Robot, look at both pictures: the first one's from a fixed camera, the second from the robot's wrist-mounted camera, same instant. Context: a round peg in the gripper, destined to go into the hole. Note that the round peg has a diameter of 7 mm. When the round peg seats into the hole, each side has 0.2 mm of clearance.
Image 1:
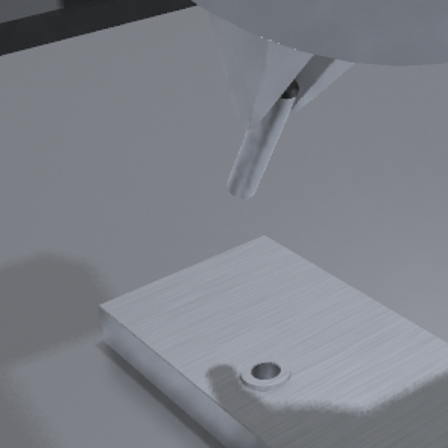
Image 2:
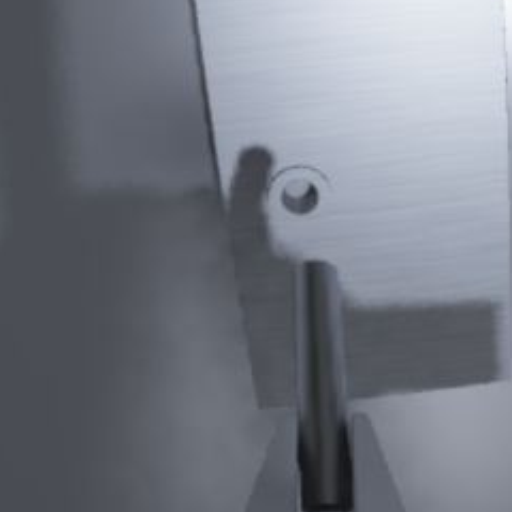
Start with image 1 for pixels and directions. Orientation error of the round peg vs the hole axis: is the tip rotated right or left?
left
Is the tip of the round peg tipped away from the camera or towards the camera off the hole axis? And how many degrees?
30 degrees away
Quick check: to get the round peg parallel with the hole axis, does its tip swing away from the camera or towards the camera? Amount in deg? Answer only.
30 degrees towards
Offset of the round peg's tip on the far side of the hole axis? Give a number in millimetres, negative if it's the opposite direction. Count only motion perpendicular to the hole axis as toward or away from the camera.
9
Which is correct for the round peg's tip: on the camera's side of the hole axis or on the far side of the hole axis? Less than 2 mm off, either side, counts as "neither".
far side
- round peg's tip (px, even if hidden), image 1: [240, 189]
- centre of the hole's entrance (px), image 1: [265, 370]
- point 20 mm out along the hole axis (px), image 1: [260, 305]
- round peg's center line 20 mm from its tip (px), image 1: [261, 137]
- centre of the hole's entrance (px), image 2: [300, 197]
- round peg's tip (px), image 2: [314, 266]
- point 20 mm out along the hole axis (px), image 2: [300, 239]
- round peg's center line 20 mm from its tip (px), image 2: [321, 390]
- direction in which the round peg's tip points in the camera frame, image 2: [-0.05, -0.79, 0.61]
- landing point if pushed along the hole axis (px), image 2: [309, 158]
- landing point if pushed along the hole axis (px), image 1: [255, 351]
